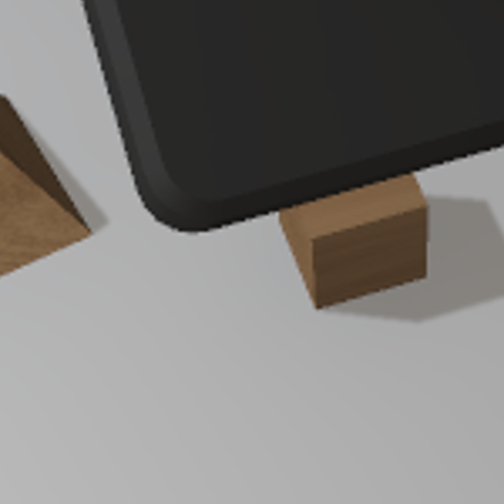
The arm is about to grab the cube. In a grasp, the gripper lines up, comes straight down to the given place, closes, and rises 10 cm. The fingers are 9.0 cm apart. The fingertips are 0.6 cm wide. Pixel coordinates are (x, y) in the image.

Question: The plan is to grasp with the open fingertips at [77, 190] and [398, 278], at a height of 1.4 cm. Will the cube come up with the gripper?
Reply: No.
